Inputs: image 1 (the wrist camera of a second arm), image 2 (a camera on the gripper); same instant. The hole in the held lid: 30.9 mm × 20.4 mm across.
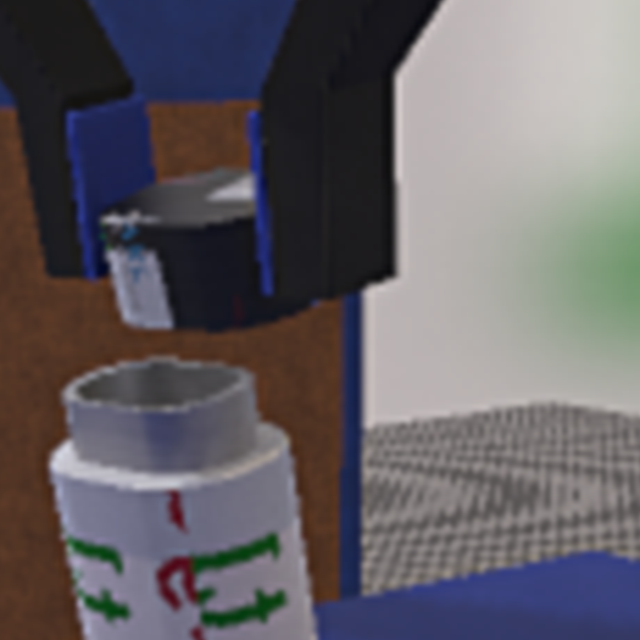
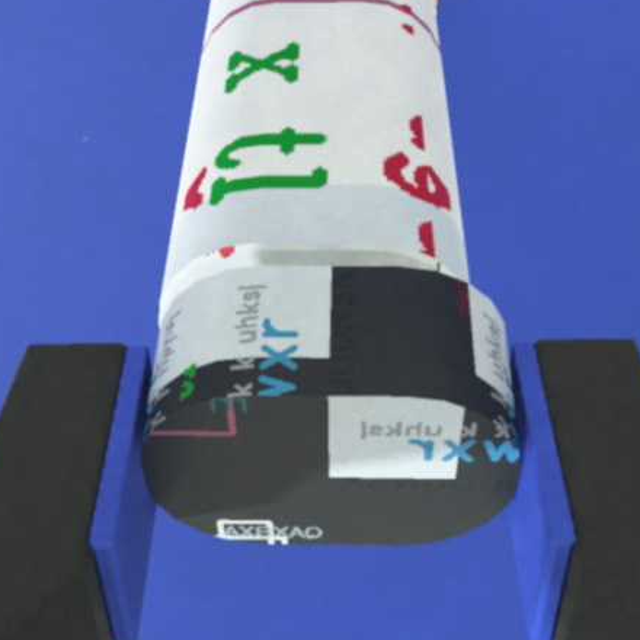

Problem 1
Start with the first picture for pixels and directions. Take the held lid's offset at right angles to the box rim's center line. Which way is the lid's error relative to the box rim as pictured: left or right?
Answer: Right
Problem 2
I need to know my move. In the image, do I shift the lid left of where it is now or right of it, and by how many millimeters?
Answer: Left of it, 12 mm
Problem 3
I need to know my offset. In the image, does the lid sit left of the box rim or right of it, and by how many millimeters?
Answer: Right of it, 12 mm
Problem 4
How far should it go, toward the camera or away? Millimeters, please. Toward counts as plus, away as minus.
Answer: +9 mm
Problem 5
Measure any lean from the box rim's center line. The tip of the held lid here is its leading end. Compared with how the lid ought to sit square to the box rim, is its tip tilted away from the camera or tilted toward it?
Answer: Away from the camera
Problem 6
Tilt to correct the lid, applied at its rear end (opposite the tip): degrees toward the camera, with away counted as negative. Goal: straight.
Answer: -2°
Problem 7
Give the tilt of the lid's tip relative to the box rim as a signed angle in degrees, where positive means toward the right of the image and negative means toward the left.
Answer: +4°
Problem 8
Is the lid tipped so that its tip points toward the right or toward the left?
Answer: Its tip points toward the right.
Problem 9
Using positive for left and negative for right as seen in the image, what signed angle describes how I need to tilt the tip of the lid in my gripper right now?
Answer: 4°
